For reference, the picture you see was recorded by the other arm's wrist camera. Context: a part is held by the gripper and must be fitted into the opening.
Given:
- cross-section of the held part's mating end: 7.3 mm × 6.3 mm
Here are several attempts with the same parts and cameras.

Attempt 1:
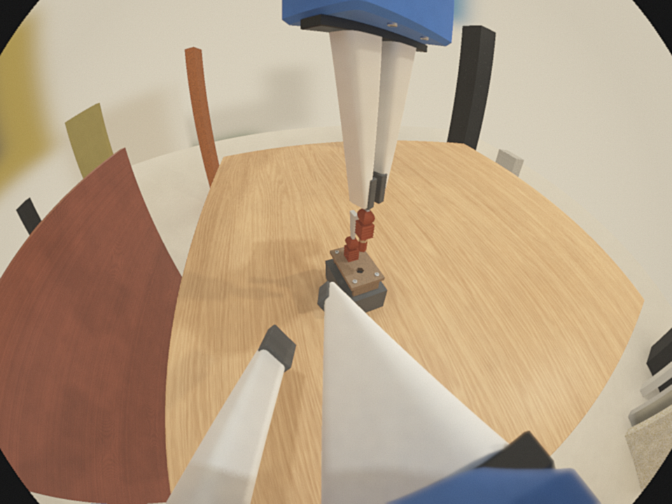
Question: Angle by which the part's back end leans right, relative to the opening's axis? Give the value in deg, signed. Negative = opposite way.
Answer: 0
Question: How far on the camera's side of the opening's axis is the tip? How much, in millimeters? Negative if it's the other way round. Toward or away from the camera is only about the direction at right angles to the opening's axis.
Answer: 0.0
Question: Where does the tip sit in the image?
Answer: (362, 249)

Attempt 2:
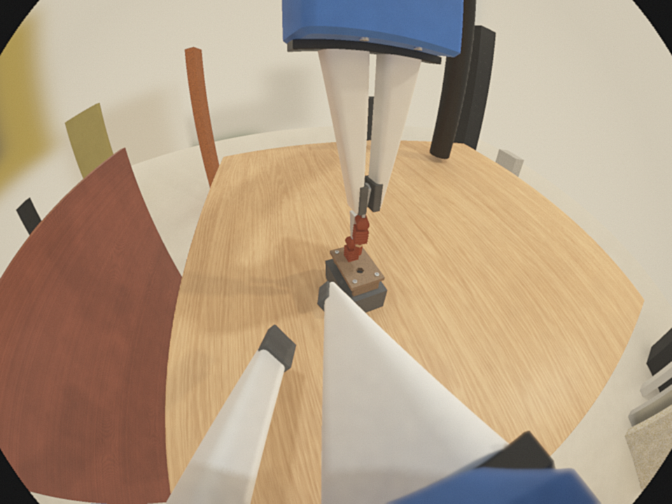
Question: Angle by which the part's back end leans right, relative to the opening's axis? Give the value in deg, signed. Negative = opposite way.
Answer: +2
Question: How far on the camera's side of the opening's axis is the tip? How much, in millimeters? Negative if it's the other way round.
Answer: -4.0
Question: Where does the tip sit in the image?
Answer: (357, 253)

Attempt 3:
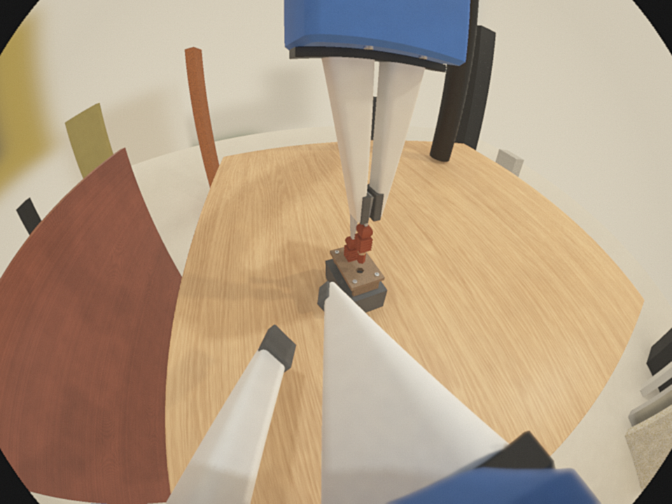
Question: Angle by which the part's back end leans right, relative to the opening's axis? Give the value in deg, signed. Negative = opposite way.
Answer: 0
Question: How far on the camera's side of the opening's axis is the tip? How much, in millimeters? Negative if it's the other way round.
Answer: 0.0
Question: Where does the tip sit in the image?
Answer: (361, 261)

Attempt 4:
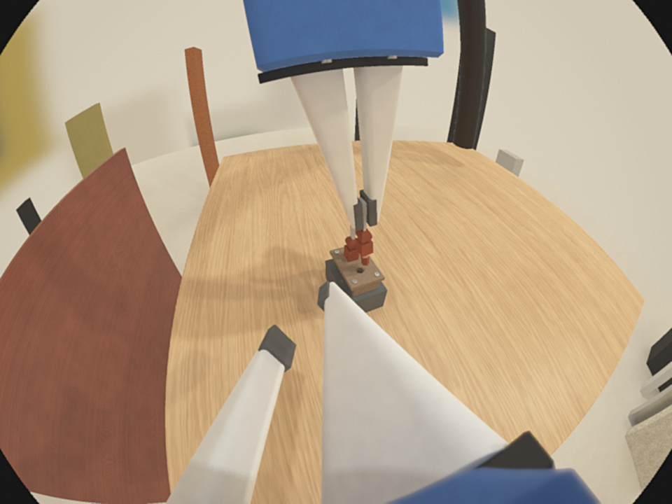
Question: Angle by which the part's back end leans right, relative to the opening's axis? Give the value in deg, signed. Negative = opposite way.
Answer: -7
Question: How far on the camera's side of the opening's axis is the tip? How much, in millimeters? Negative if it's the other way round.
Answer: -2.2
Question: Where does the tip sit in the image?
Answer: (365, 263)

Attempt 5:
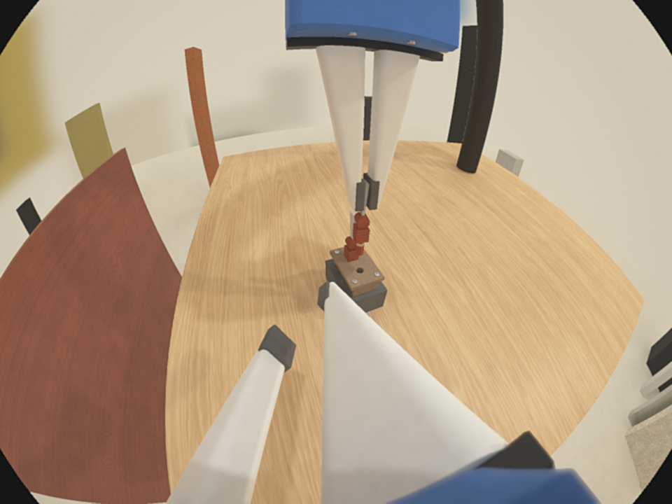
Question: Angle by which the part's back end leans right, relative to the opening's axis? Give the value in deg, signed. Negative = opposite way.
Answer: -1
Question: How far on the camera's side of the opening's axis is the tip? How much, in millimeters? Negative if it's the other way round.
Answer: -1.6
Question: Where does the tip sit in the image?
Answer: (359, 253)

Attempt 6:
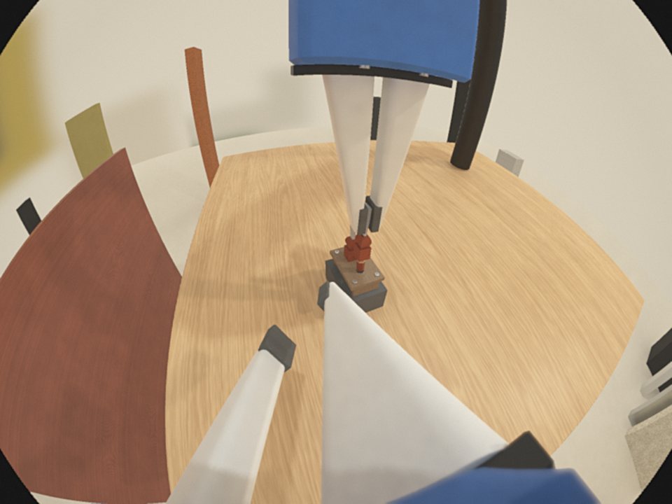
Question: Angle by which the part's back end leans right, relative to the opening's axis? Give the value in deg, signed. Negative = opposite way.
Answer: 0
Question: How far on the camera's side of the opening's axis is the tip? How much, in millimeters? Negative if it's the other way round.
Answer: -0.1
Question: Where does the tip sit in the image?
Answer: (360, 268)

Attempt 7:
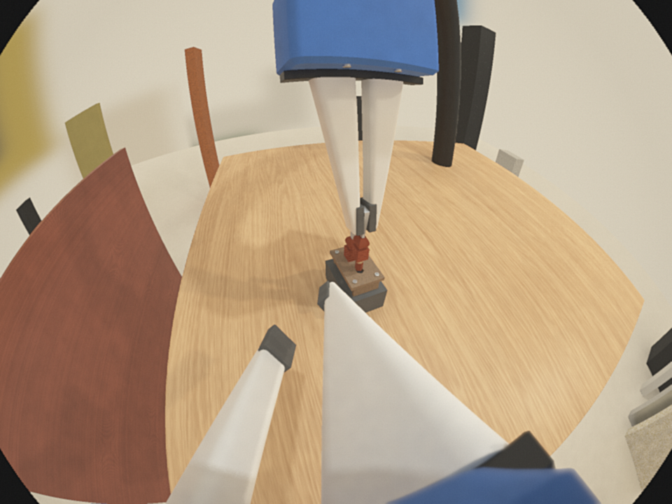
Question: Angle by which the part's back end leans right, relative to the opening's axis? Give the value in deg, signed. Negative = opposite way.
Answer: 0
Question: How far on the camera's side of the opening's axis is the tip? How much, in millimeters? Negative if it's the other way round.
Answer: -2.0
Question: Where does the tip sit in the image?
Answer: (358, 268)

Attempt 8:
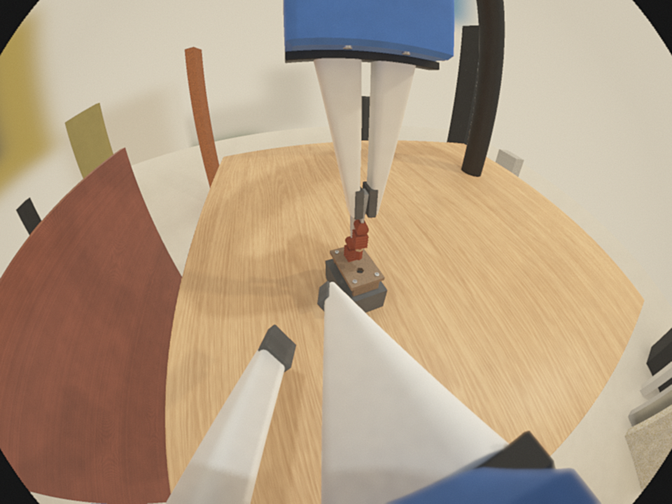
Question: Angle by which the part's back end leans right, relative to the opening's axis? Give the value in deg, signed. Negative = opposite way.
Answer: 0
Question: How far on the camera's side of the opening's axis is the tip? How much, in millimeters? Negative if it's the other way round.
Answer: -3.8
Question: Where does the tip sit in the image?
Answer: (358, 257)
